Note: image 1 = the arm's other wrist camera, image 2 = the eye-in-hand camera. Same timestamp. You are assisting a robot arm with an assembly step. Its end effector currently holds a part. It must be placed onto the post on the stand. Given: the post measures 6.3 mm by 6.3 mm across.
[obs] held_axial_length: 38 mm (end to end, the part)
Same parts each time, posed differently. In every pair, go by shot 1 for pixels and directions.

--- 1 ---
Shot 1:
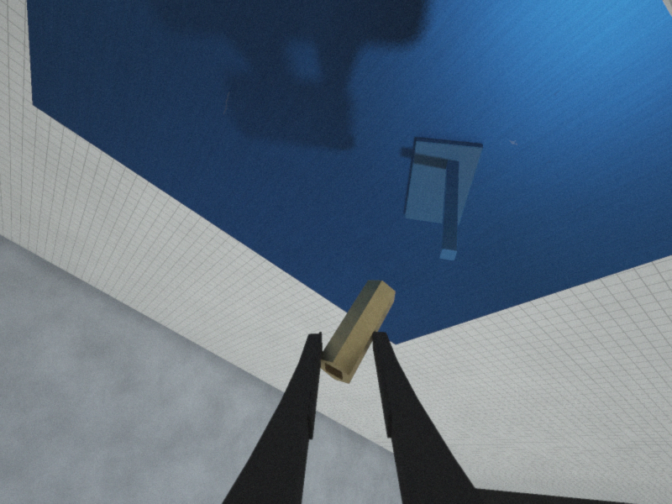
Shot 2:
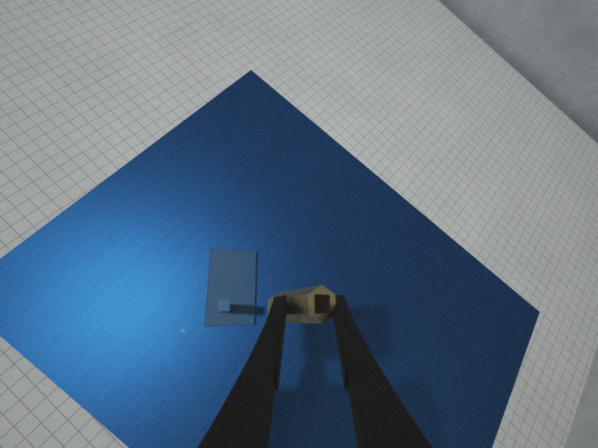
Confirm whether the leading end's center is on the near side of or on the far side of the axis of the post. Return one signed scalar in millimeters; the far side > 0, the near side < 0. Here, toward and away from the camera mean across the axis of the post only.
-3.6

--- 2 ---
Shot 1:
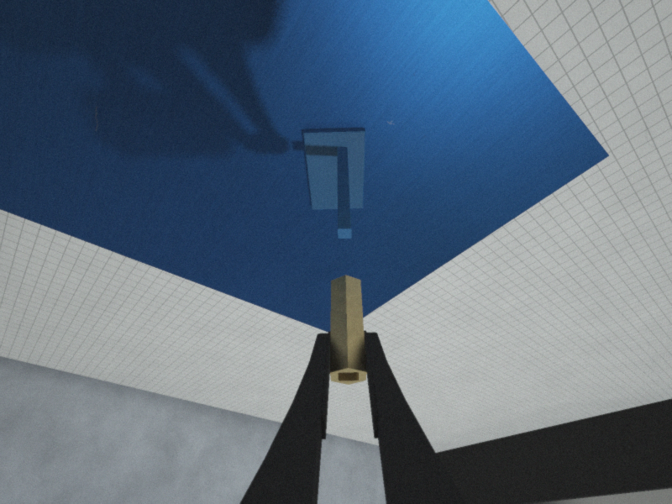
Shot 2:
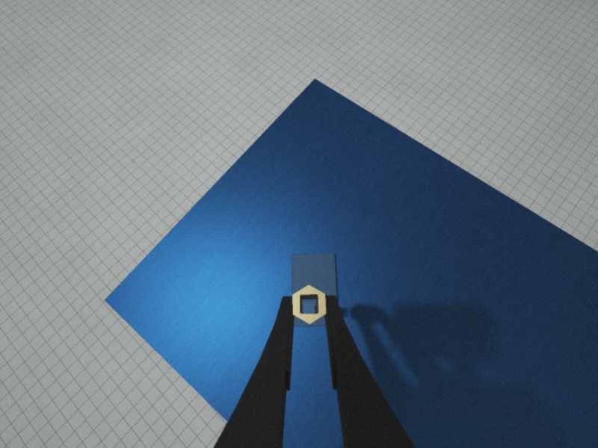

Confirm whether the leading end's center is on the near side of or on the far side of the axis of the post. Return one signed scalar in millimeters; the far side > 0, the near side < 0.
0.0

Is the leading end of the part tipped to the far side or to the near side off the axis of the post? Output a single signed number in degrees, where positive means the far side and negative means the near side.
0

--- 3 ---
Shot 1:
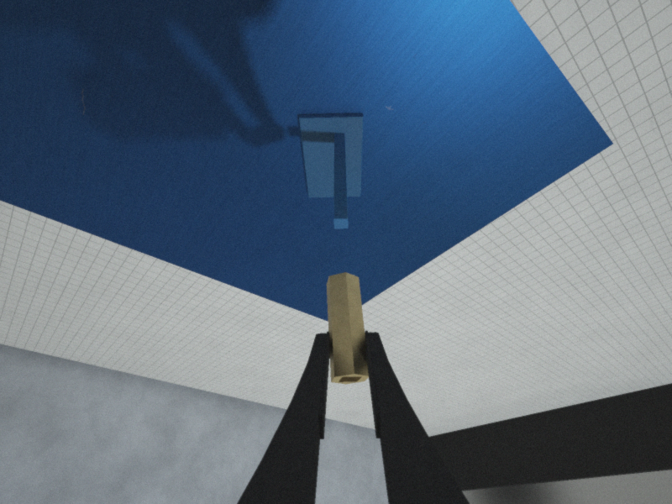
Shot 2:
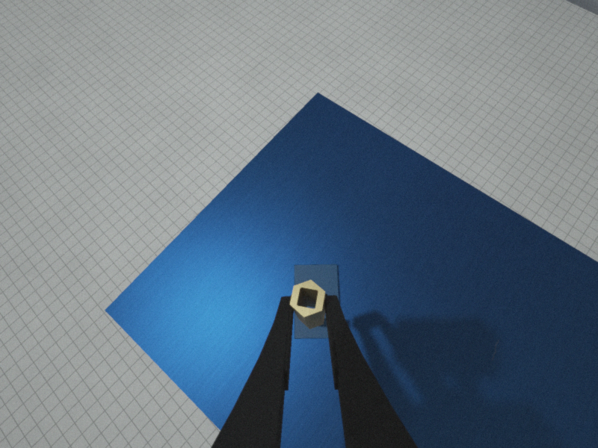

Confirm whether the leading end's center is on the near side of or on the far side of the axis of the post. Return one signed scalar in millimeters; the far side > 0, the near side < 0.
1.2

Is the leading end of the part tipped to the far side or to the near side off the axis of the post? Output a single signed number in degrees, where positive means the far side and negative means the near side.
-6

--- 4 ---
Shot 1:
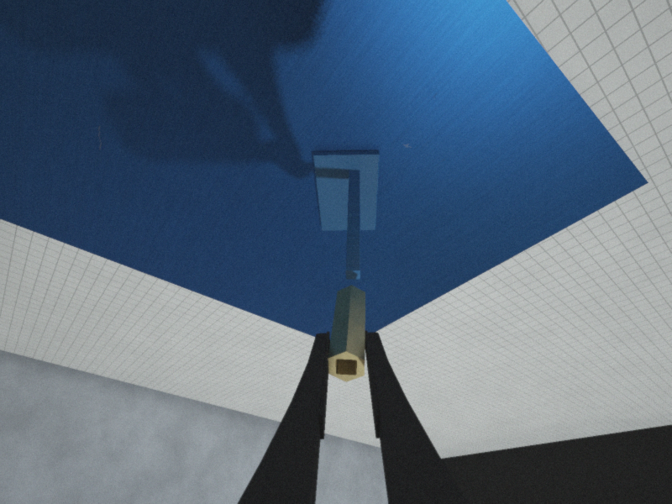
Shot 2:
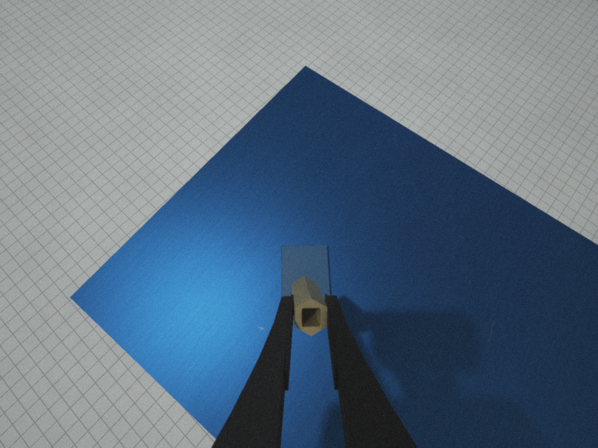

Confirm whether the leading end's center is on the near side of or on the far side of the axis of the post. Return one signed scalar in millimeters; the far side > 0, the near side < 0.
3.0

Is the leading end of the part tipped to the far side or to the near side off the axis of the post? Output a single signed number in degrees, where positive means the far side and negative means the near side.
21
